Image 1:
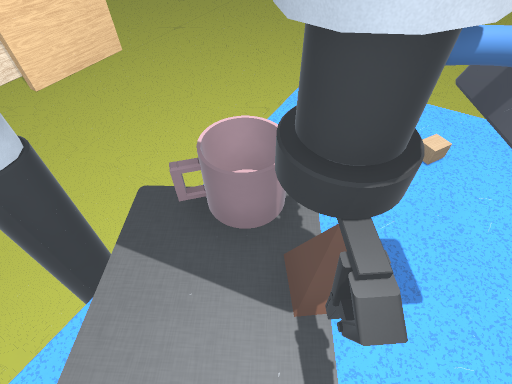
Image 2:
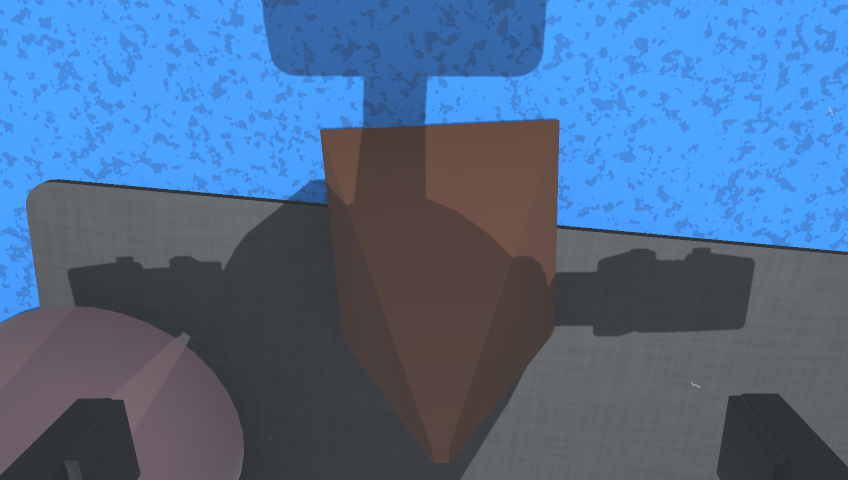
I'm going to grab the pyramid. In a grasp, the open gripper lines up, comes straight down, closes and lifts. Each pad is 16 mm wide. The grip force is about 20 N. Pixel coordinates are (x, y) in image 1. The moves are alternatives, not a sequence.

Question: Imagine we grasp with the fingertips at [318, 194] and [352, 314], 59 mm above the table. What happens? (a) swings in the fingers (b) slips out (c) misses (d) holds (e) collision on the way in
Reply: d

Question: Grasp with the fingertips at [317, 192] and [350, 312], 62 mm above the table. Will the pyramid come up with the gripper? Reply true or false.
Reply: true

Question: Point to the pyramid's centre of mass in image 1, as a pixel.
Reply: [324, 268]

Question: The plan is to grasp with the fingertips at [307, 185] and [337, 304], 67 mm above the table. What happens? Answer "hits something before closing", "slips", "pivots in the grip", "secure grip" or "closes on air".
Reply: secure grip

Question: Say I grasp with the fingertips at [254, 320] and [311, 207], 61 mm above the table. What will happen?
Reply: The fingers miss it, and close on air.

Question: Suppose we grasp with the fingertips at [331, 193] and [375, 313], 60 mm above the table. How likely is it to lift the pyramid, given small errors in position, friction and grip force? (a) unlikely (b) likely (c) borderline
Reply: b

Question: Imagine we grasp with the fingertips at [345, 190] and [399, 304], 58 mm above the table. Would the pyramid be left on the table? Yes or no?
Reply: Yes

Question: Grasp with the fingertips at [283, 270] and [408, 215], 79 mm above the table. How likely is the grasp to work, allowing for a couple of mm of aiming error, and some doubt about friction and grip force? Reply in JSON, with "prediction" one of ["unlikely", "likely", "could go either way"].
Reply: {"prediction": "could go either way"}
